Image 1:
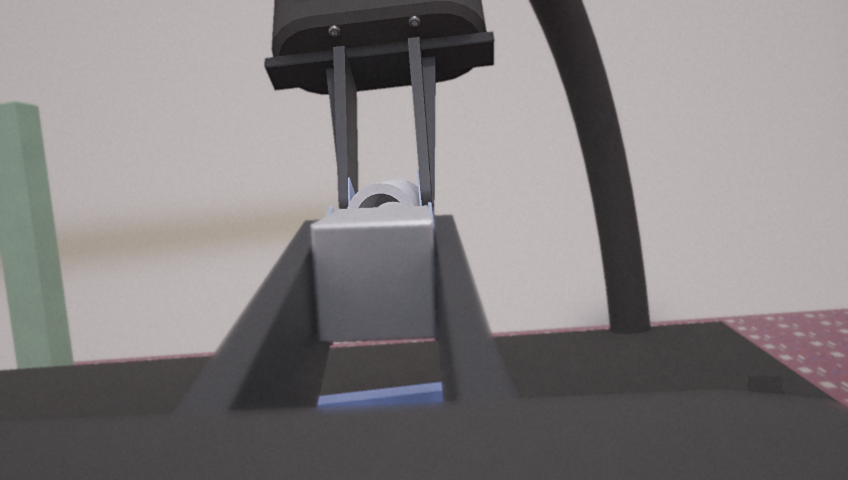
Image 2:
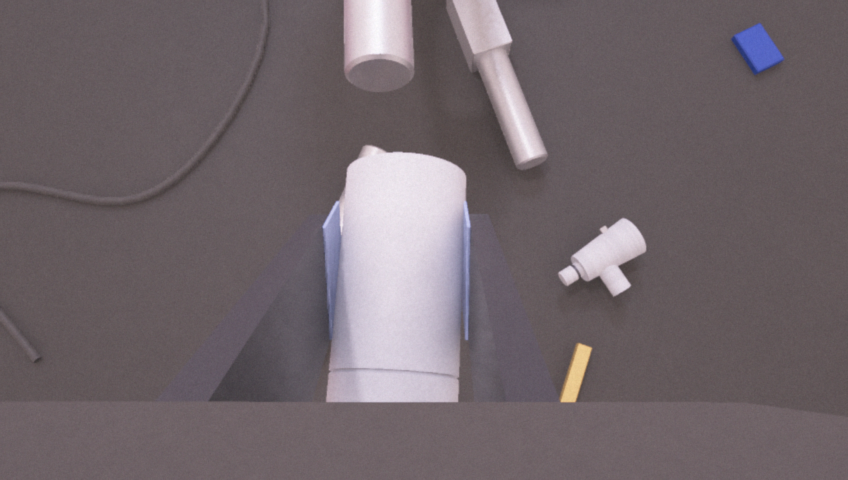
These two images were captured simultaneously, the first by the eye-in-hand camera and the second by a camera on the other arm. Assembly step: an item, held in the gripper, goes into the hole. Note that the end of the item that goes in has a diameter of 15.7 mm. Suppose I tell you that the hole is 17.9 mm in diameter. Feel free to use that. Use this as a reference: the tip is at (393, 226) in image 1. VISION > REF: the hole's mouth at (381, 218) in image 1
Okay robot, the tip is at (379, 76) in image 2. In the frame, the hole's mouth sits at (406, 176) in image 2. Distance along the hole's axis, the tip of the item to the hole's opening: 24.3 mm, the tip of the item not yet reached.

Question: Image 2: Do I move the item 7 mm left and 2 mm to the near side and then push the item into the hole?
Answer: Not yet. That move goes the wrong way. Swing the item's tail end 5.5° right, pivoting on its tip. Shift the item 7 mm right and 2 mm to the near side. Then push it straight in.
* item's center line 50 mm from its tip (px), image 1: (386, 246)
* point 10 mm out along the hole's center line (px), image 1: (376, 221)
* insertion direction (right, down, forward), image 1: [0.08, -0.12, 0.99]
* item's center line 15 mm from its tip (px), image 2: (378, 18)
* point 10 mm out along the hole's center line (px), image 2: (409, 133)
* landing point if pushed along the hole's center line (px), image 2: (371, 177)
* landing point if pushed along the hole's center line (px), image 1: (402, 219)
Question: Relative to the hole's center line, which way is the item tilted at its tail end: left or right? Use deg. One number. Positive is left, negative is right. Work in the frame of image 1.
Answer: -5.6
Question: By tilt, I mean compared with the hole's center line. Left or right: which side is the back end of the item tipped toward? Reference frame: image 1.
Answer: Right
